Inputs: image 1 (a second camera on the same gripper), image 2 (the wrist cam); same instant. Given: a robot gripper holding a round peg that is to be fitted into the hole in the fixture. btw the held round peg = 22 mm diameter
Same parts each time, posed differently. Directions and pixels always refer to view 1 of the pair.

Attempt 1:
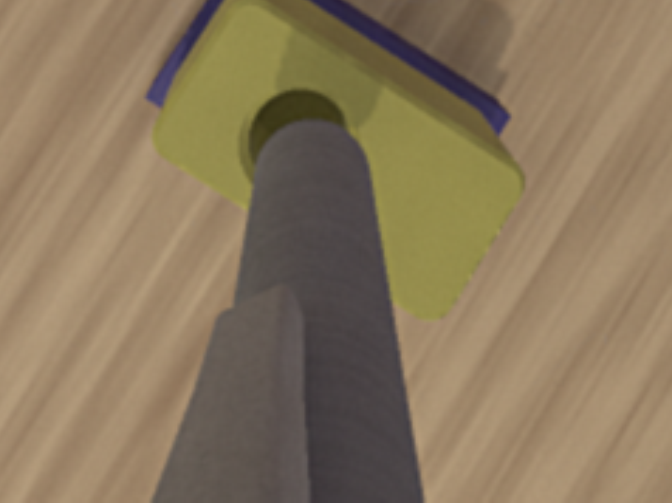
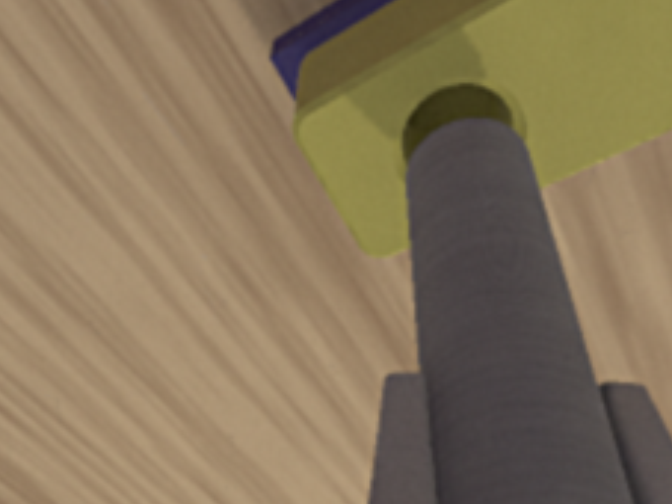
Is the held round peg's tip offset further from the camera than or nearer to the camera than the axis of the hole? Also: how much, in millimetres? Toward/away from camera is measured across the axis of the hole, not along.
1 mm nearer
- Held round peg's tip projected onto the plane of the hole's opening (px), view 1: (308, 136)
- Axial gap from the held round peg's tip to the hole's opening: 18 mm

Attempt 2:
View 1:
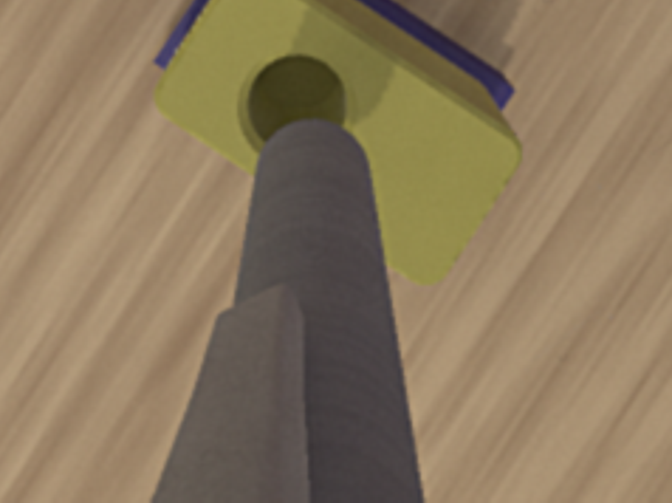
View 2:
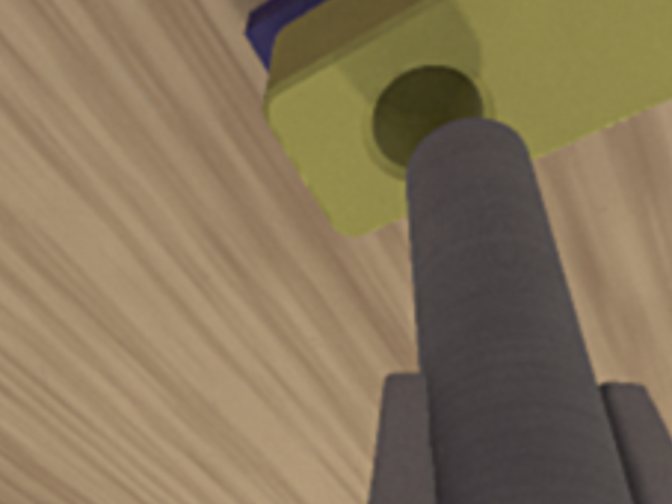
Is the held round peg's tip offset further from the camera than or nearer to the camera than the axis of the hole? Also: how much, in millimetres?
5 mm further
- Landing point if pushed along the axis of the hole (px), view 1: (313, 129)
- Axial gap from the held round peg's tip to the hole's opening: 21 mm

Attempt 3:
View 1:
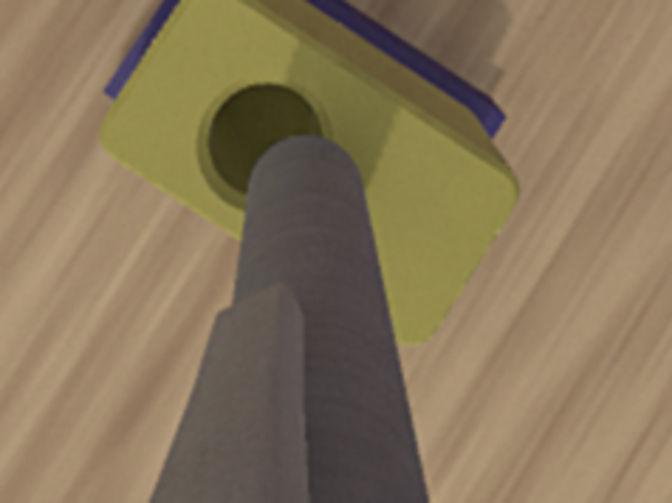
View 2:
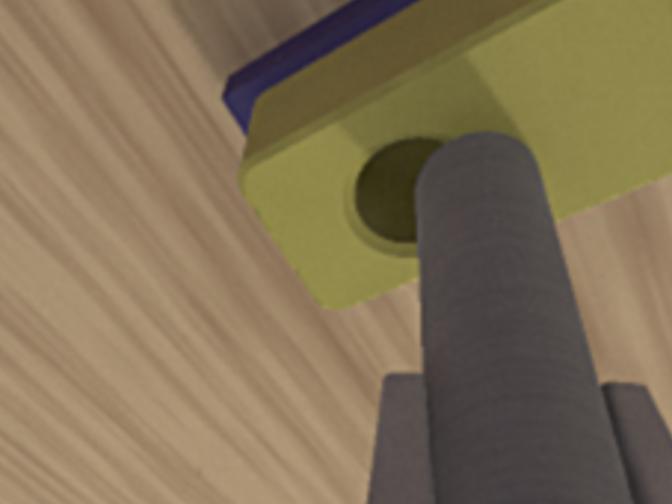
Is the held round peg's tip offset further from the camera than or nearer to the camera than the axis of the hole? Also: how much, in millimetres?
9 mm further
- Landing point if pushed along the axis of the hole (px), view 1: (305, 190)
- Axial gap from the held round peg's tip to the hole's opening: 2 mm

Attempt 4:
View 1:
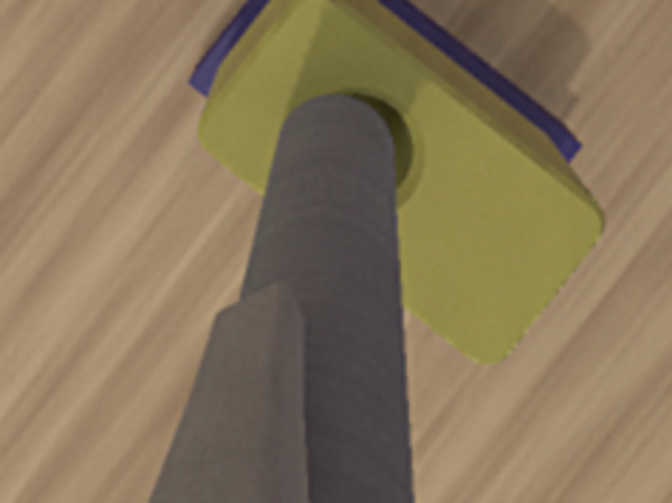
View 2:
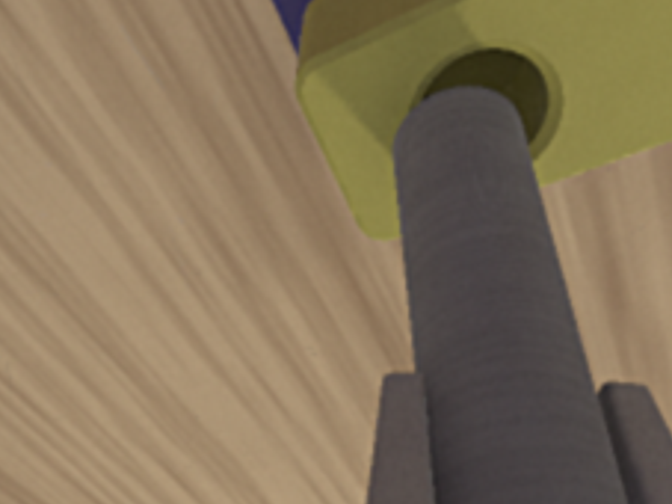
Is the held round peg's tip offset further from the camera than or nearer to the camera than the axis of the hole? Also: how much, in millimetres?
3 mm nearer
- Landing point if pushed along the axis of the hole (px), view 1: (334, 140)
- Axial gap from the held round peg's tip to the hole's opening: 4 mm

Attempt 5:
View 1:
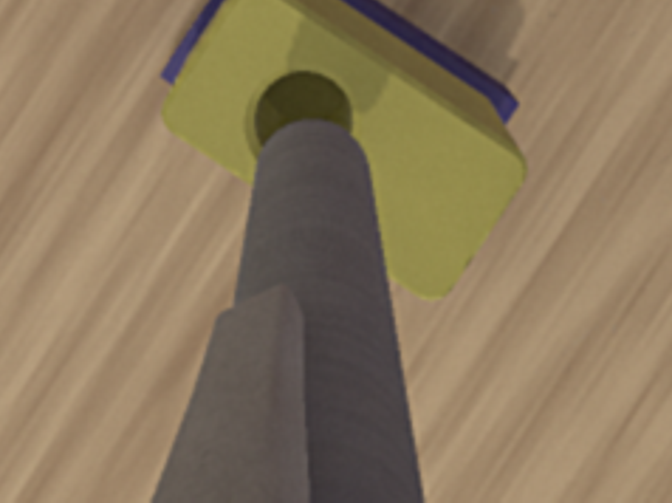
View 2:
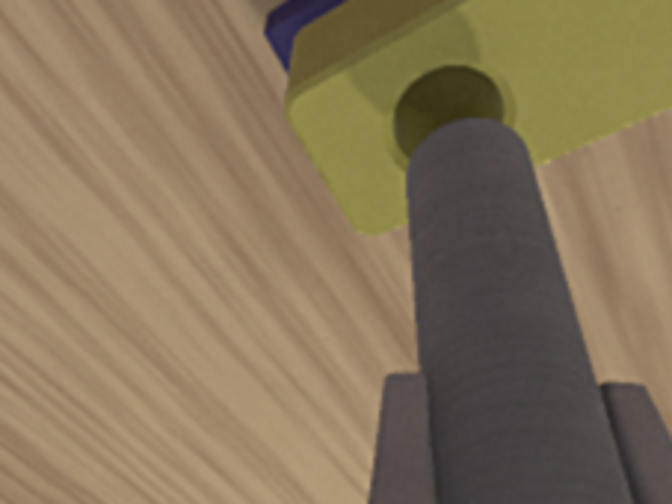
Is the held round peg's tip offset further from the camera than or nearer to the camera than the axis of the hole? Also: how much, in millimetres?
1 mm further
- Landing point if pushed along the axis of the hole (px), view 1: (312, 127)
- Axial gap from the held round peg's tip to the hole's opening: 22 mm
